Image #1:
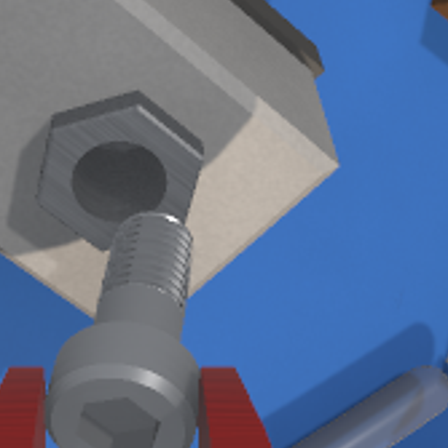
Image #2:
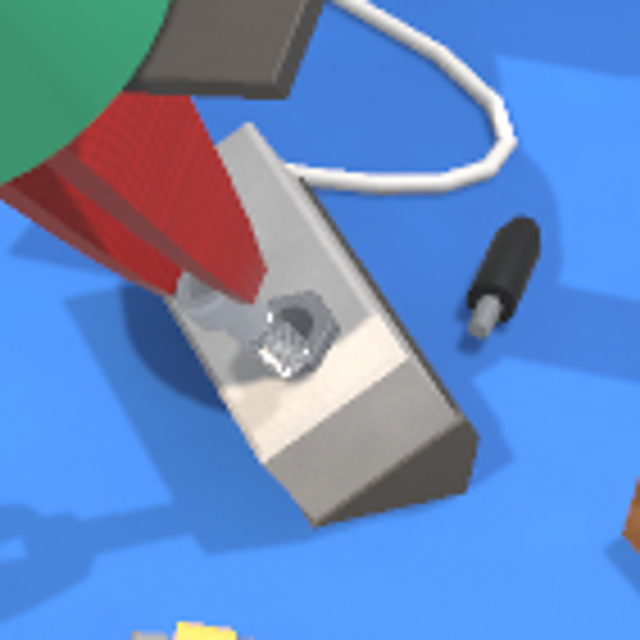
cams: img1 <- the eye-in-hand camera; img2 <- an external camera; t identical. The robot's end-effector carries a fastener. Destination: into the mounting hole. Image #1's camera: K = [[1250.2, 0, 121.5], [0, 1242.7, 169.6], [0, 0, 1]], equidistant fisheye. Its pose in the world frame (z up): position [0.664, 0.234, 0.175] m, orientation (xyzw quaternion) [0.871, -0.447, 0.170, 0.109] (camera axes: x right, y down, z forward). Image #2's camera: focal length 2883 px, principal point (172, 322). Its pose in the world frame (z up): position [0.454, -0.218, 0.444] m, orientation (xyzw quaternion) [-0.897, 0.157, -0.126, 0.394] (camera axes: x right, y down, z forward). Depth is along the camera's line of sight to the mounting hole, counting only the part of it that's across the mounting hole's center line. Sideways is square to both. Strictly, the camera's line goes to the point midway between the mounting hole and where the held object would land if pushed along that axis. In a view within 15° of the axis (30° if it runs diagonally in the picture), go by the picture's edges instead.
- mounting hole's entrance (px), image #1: (119, 182)
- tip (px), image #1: (154, 243)
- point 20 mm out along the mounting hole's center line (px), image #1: (118, 281)
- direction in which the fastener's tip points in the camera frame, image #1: [0.13, -0.52, 0.84]
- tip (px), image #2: (290, 357)
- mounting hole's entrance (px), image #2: (288, 329)
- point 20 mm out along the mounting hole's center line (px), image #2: (247, 281)
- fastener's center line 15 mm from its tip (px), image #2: (251, 322)
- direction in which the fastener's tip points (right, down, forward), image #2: [0.57, 0.49, 0.66]
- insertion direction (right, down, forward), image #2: [0.46, 0.50, 0.74]
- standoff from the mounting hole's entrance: 1.8 mm
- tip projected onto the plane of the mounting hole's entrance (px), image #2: (294, 361)
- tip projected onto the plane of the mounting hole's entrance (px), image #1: (154, 235)

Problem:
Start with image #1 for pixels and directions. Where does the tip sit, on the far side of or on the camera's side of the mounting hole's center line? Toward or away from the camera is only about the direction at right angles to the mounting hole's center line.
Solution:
far side

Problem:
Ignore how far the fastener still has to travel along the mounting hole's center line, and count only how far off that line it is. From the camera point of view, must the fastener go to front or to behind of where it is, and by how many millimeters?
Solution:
To front, 7.6 mm

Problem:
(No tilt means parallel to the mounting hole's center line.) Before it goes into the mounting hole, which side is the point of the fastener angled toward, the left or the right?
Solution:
It's angled toward the right.

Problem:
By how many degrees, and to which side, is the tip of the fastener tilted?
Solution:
8° to the right
